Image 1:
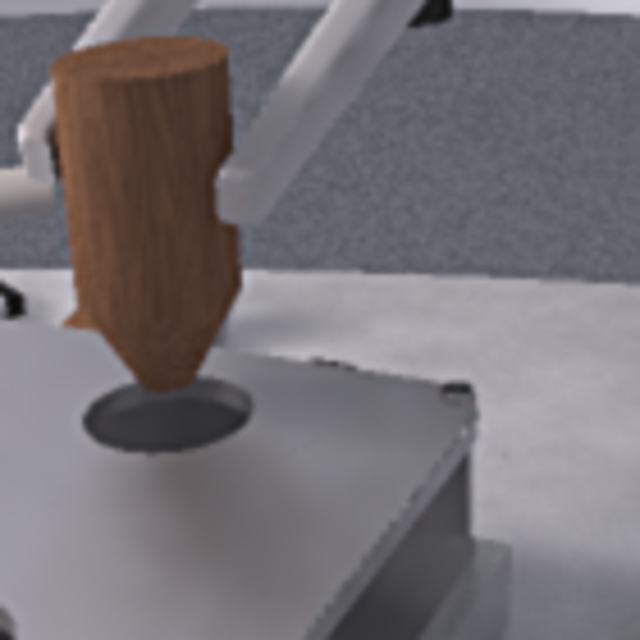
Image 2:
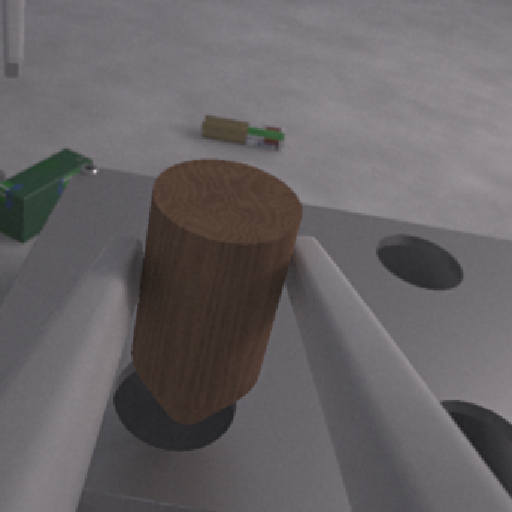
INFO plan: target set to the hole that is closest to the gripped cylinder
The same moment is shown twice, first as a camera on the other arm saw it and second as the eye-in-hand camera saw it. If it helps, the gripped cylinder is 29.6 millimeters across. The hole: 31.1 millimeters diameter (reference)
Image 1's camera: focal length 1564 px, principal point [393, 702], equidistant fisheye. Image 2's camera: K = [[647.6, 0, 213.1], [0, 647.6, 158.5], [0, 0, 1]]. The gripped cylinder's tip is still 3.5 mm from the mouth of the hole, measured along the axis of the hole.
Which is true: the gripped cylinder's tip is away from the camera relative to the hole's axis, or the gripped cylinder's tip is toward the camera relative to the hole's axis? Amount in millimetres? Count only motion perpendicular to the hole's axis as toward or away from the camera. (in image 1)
Away, 6.3 mm

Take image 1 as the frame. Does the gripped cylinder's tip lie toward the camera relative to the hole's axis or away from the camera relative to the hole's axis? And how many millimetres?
Away, 6.3 mm

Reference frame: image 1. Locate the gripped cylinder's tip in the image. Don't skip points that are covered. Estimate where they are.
[167, 380]

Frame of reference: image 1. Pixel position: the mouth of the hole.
[168, 412]

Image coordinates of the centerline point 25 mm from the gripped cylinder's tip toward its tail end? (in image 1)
[155, 252]

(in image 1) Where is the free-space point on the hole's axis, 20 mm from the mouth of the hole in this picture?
[158, 311]

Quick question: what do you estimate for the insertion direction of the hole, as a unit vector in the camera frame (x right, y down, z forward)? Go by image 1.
[0.01, 0.79, 0.61]

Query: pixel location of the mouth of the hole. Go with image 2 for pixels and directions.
[175, 396]

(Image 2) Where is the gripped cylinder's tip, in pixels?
[186, 407]

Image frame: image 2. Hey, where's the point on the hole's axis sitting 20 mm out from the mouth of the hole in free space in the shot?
[186, 338]

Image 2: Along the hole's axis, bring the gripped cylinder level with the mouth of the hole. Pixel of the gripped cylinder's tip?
[184, 416]

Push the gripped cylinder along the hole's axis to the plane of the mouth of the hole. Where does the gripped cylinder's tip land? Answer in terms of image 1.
[169, 397]
